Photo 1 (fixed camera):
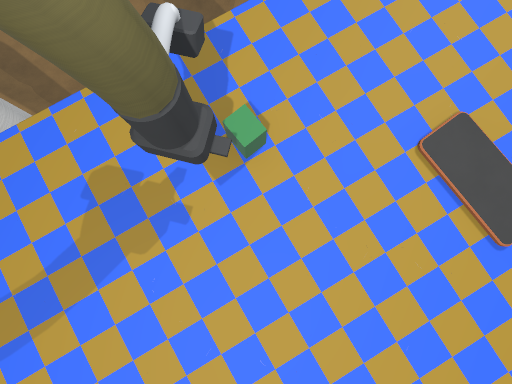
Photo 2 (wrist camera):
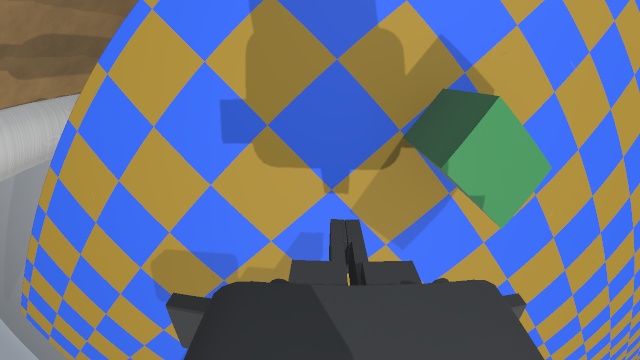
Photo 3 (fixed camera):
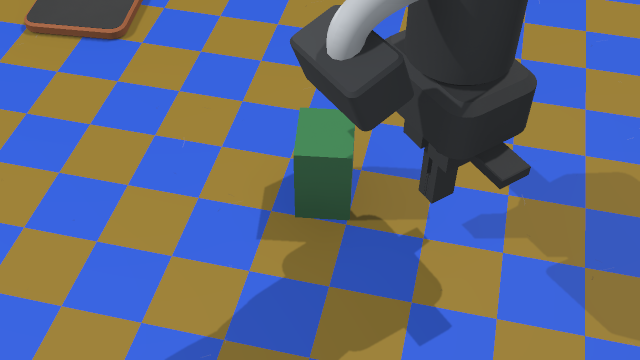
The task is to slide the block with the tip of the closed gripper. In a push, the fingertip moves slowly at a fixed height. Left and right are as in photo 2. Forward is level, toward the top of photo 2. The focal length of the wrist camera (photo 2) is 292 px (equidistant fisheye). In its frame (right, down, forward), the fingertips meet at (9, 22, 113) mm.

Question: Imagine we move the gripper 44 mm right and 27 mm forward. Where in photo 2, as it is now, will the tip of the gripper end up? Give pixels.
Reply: (458, 170)

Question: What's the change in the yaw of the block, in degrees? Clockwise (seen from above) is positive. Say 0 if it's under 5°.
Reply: 0
